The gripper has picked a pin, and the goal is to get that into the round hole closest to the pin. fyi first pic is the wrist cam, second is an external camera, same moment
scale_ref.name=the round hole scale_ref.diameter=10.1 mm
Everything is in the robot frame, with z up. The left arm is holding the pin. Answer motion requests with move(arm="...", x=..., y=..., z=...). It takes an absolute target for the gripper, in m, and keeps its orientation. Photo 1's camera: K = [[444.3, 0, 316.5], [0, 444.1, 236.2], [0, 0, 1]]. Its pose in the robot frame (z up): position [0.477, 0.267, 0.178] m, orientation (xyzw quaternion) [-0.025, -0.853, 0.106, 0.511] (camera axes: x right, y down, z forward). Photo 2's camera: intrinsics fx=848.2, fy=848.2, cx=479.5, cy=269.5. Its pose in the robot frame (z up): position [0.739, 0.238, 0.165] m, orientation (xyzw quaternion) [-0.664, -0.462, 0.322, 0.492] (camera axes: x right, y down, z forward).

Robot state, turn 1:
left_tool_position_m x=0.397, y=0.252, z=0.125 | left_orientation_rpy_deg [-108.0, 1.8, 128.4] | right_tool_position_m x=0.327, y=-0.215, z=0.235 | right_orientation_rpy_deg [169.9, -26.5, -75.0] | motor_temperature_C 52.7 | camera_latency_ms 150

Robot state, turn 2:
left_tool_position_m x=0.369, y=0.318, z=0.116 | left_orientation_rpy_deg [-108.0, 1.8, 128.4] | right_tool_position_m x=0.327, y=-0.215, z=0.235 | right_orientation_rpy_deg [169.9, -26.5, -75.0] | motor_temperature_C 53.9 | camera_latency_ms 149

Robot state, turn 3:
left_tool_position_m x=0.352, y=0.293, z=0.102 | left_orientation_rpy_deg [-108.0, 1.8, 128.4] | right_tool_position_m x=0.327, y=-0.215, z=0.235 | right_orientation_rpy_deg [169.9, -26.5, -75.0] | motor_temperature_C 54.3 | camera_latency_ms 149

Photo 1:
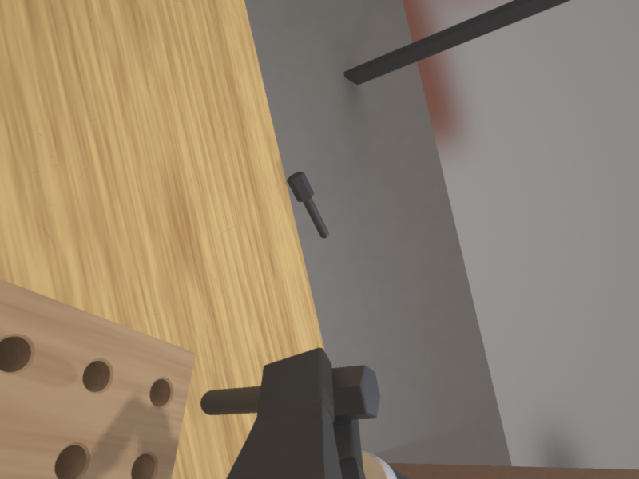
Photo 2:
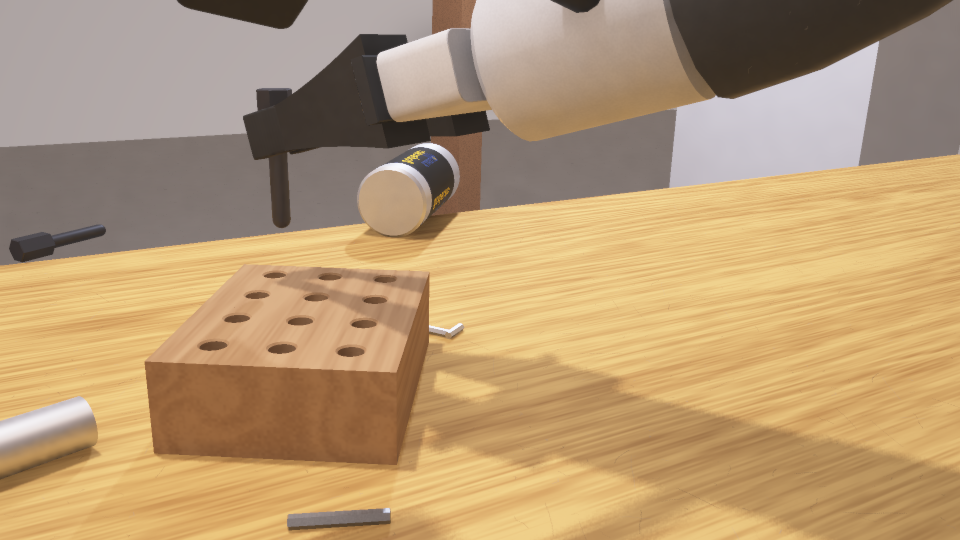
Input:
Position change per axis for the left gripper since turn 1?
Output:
x=-0.045, y=0.041, z=-0.023
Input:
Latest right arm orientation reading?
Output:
[169.9, -26.5, -75.0]
